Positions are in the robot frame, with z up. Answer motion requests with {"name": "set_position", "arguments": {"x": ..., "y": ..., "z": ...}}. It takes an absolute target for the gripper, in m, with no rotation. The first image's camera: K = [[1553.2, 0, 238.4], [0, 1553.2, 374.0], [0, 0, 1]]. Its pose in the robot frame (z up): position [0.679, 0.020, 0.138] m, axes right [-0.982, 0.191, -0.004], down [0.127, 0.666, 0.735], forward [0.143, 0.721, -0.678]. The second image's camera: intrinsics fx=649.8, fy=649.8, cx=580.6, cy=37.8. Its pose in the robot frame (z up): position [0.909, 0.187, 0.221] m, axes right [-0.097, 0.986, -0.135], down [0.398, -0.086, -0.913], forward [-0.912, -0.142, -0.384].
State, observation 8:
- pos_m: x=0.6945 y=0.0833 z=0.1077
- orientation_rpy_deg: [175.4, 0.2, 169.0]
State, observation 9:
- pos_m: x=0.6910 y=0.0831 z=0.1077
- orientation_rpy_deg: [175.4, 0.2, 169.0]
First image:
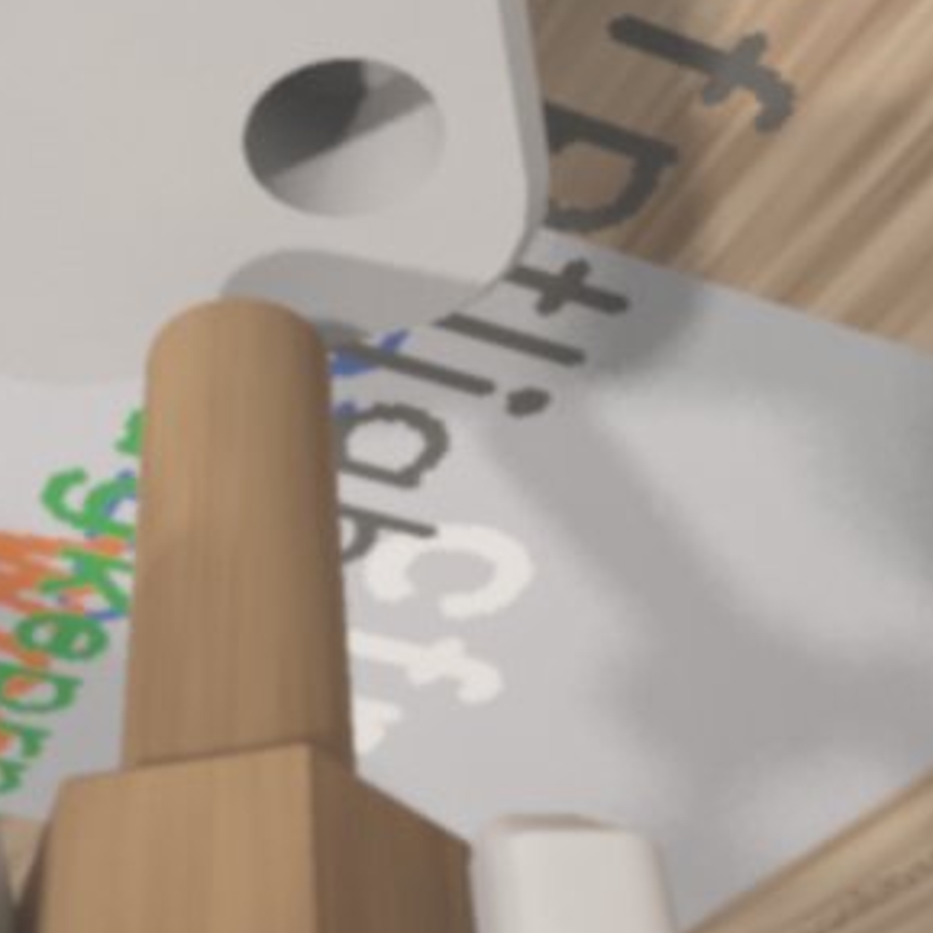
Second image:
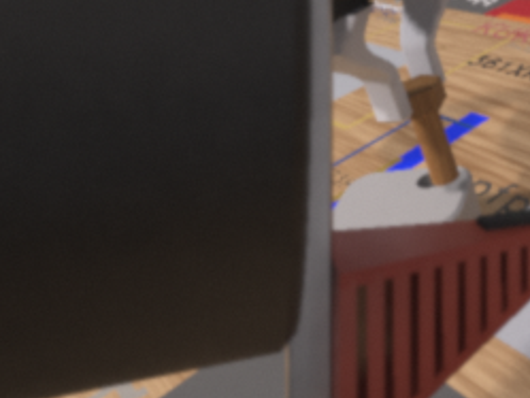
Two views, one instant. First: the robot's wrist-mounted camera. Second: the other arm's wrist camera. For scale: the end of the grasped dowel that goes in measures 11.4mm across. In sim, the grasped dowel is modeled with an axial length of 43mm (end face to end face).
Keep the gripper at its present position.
{"name": "set_position", "arguments": {"x": 0.6910, "y": 0.0831, "z": 0.1077}}
